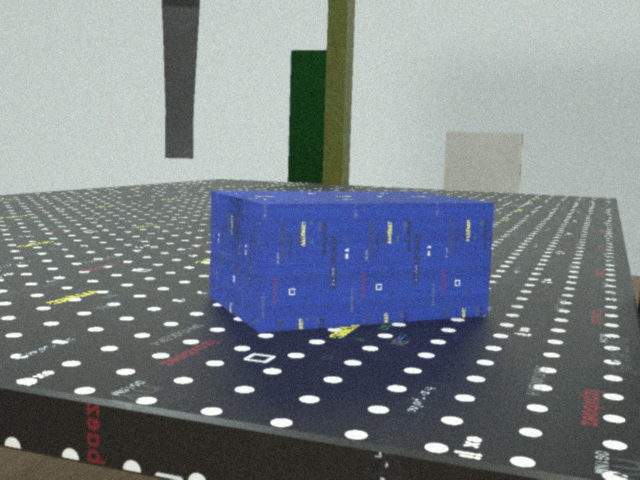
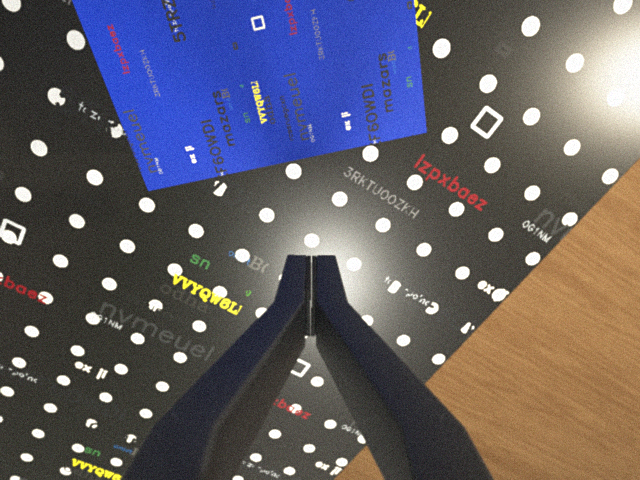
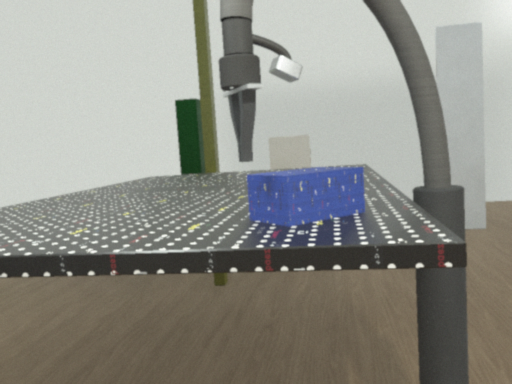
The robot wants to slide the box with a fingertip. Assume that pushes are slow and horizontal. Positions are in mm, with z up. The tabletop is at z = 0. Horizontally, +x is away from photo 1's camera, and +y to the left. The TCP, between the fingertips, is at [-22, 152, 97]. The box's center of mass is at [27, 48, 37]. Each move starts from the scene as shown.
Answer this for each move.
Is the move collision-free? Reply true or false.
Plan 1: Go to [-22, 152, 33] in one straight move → true
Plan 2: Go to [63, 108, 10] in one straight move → false
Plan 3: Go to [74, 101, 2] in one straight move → false
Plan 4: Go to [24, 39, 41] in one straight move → false
